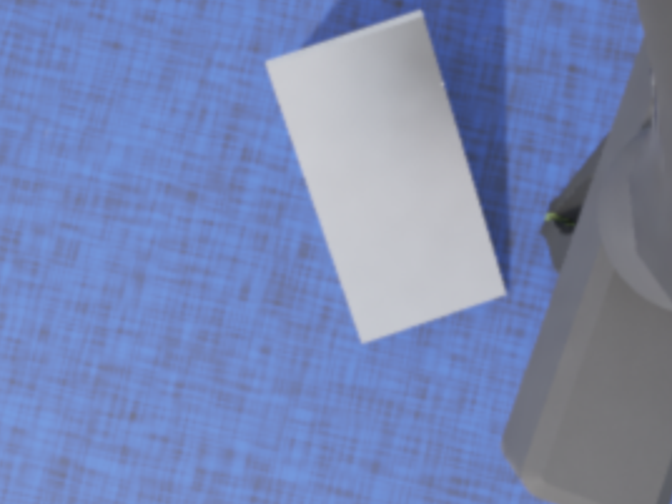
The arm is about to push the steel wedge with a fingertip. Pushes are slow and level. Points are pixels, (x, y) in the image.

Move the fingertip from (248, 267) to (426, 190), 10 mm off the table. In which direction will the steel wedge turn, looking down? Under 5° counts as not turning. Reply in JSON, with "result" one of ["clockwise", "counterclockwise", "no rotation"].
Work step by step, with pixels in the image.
In the image, it goes mostly right.
The center of mass is at (376, 144).
The push's line passes below the center of mass.
Pushing right, below the center of mass, turns it counterclockwise.
Answer: {"result": "counterclockwise"}
